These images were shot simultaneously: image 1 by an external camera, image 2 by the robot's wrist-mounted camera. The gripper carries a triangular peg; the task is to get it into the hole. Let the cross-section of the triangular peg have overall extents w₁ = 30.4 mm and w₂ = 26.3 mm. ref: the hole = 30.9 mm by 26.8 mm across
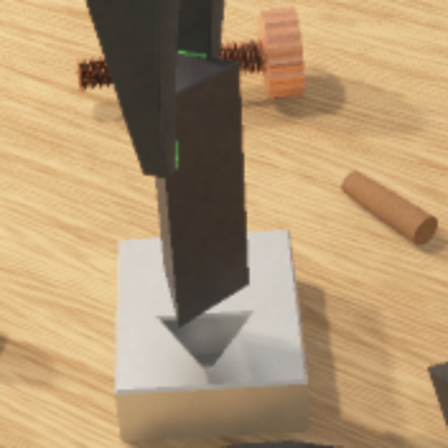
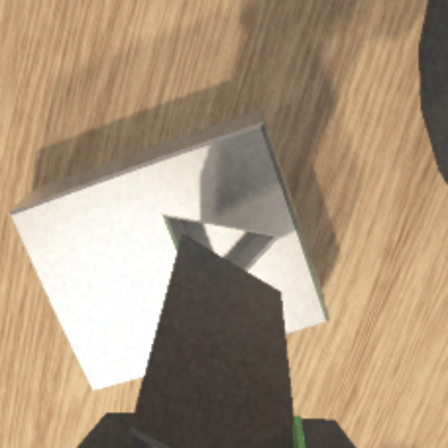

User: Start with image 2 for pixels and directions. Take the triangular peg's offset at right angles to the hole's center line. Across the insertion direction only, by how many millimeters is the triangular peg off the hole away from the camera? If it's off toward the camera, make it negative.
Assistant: +2 mm

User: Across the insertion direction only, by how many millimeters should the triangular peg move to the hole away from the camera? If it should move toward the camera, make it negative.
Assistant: -2 mm

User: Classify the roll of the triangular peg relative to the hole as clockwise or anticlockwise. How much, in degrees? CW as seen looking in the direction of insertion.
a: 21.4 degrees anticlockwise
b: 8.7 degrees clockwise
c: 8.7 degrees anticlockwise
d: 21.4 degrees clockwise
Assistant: d

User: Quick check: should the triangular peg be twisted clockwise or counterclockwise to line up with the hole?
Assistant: counterclockwise

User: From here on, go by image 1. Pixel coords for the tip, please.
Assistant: (197, 294)

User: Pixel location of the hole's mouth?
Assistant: (206, 333)

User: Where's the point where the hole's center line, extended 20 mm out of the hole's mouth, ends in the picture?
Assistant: (203, 289)

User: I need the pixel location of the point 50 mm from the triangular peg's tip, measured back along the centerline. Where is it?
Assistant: (187, 174)

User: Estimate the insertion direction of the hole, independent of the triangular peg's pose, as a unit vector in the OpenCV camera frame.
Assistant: [0.10, 0.74, 0.66]

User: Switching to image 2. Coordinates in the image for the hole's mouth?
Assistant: (215, 256)

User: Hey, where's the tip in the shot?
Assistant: (214, 287)

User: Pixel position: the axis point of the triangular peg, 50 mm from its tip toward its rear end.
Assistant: (203, 387)

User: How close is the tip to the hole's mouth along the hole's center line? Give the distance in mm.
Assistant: 18 mm

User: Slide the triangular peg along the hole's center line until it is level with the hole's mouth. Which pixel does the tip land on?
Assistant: (217, 263)

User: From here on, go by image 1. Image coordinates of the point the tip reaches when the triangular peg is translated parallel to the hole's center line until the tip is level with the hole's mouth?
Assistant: (200, 333)

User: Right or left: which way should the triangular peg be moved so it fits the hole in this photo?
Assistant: right

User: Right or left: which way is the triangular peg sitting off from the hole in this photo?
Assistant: left
